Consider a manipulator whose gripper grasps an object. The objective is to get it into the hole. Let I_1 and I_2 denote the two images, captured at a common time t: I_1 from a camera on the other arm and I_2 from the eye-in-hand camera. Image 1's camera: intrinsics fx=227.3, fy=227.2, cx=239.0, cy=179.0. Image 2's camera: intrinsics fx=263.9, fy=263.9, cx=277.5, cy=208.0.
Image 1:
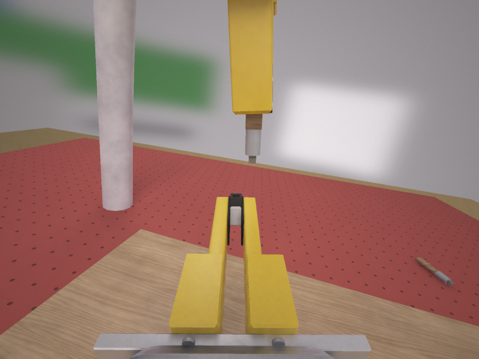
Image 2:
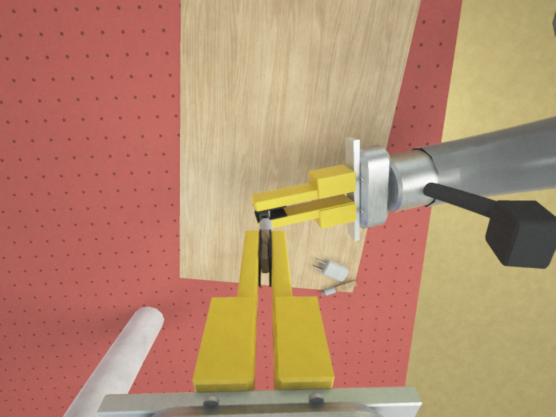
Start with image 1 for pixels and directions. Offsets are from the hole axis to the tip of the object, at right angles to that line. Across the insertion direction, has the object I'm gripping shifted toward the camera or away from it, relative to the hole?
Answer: It has shifted toward the camera.
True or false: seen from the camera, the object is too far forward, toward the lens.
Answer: True
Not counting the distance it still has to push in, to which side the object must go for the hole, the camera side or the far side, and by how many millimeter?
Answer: To the far side, 2.8 mm.
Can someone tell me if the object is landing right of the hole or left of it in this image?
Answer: It's landing right of it.
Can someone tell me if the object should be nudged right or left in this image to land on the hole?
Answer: It should be nudged left.
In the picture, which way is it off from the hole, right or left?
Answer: right
